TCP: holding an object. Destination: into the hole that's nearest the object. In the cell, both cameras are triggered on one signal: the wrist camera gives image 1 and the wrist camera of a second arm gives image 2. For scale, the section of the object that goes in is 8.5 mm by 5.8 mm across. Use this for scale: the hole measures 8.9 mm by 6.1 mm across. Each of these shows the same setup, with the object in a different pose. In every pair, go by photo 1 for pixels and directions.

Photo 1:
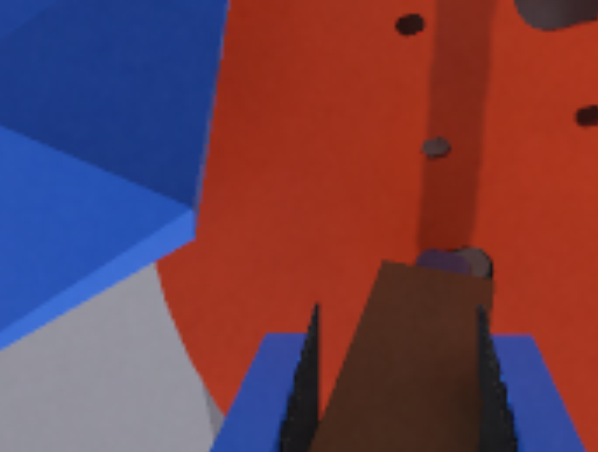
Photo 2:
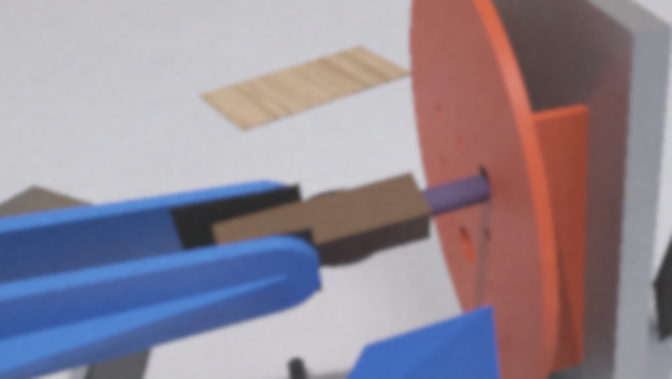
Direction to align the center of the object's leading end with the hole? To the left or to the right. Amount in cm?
0.26 cm right

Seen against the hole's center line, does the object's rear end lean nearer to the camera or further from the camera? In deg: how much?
0°

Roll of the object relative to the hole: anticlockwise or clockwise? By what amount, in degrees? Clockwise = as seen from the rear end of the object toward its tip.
20° clockwise
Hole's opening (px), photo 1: (461, 272)
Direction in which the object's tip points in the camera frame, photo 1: [0.11, -0.02, 0.99]

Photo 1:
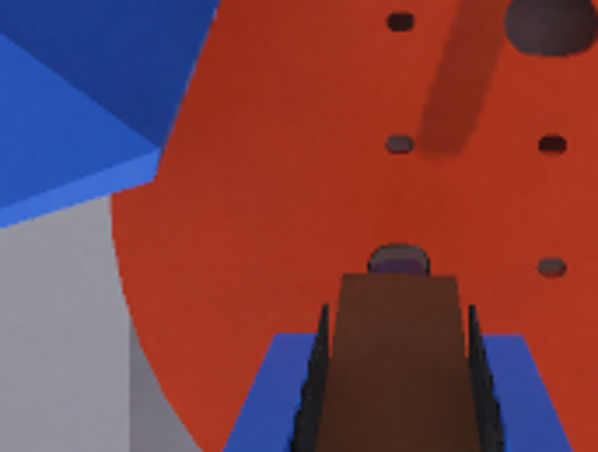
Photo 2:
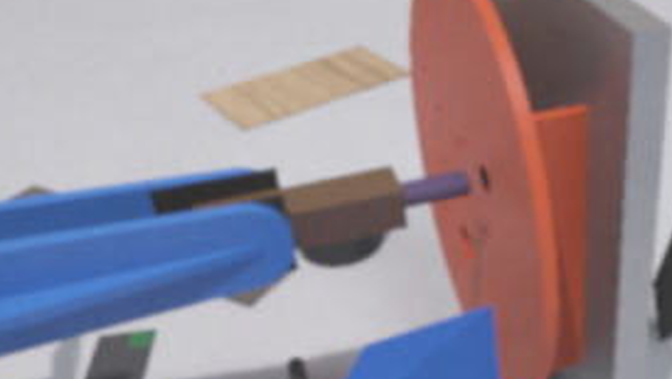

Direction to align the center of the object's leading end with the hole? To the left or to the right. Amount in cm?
0.00 cm

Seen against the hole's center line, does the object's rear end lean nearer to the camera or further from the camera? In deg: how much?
0°

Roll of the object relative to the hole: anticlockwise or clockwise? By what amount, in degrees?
0°
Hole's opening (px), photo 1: (399, 267)
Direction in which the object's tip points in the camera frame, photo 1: [0.00, 0.00, 1.00]

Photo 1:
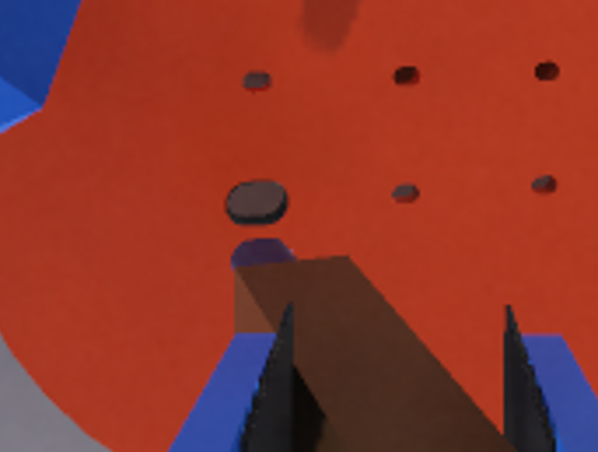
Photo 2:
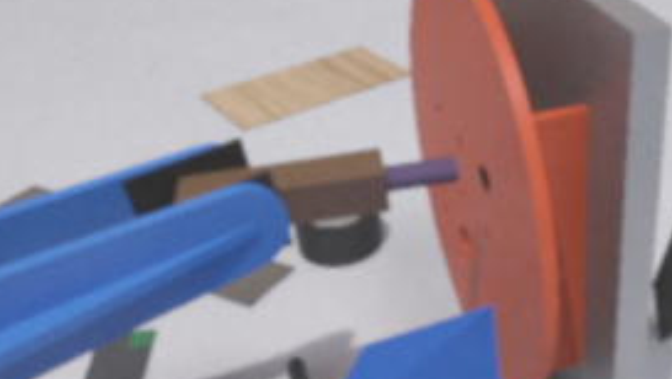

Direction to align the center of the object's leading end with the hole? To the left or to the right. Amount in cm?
0.23 cm right

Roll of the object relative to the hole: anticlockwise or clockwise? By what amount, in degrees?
0°
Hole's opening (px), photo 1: (257, 203)
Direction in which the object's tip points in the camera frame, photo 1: [-0.35, -0.08, 0.93]
